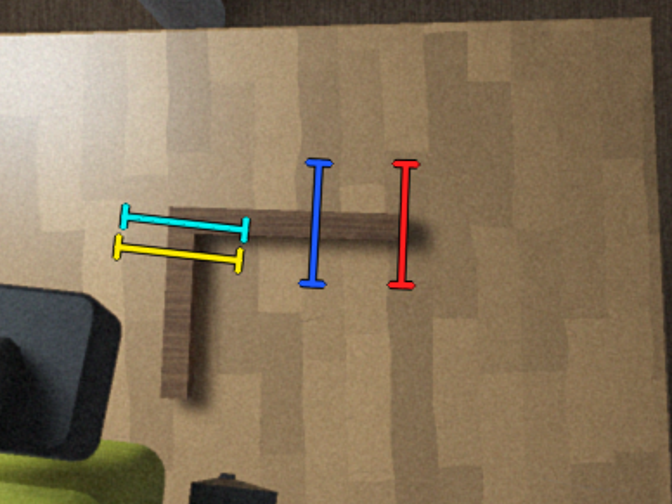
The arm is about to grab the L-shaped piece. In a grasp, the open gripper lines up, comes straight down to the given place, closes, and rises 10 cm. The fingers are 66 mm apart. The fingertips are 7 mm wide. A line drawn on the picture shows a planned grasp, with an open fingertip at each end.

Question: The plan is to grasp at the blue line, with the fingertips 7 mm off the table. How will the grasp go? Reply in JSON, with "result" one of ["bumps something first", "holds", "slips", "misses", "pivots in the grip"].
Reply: {"result": "holds"}
